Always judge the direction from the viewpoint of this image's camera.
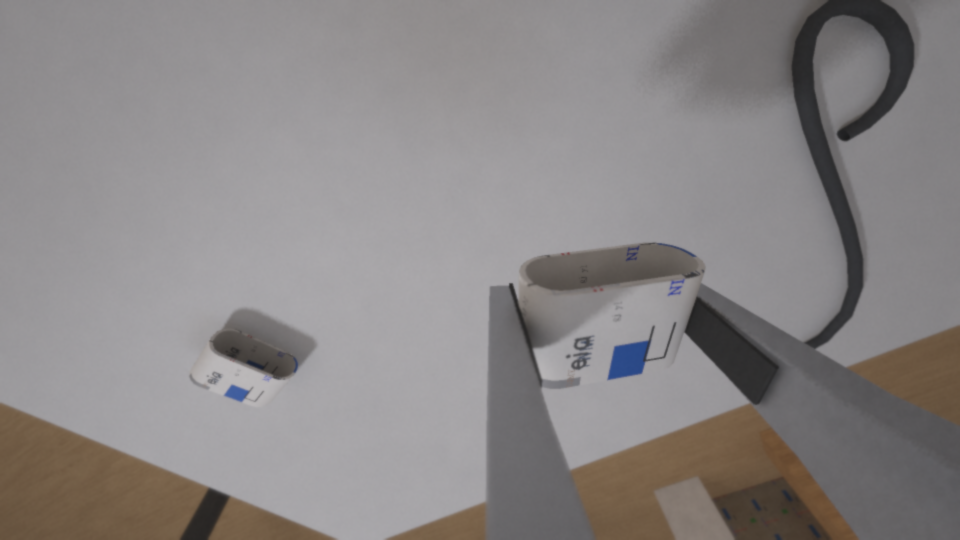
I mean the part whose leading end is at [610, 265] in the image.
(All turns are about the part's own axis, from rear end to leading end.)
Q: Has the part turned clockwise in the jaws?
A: no

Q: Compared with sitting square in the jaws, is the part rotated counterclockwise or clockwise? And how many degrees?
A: counterclockwise, 7 deg
